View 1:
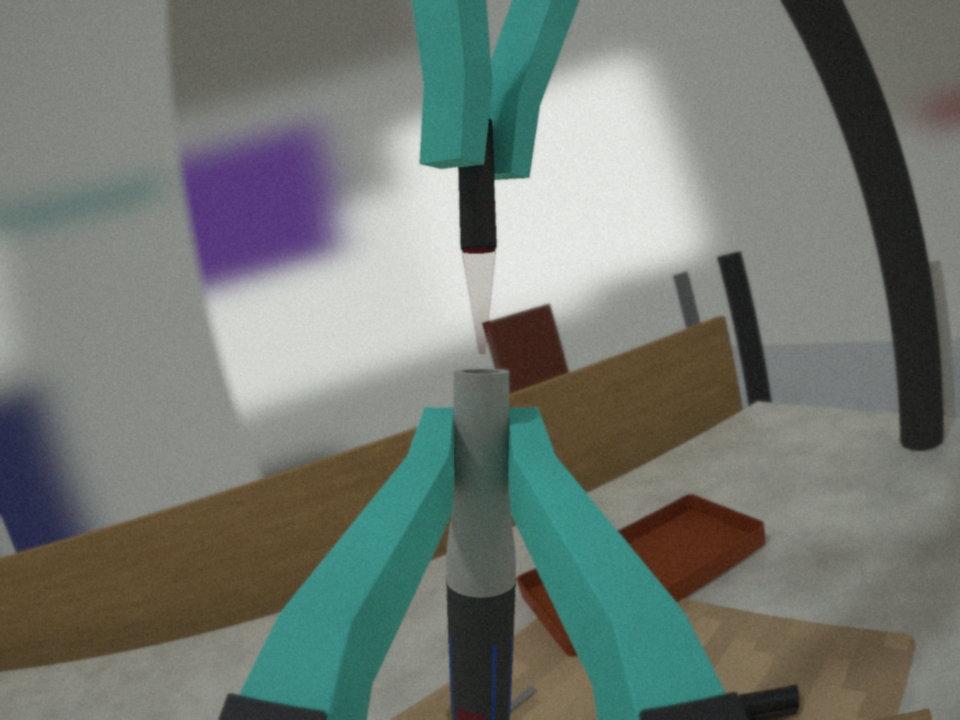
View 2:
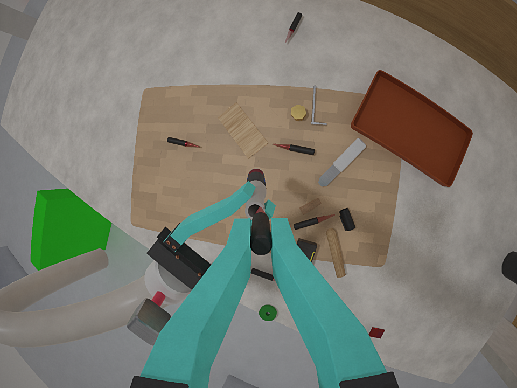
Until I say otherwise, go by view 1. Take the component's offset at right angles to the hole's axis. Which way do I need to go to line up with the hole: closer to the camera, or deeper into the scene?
Closer to the camera.
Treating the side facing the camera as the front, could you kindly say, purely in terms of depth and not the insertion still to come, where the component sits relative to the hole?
Behind it
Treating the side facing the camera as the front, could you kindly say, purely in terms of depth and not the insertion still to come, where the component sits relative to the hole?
Behind it
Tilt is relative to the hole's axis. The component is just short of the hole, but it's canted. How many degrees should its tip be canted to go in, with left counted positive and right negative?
+2°
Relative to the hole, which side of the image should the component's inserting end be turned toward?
Left
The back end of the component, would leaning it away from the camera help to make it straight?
No
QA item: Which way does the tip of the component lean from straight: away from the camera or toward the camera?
The tip leans 2° toward the camera.
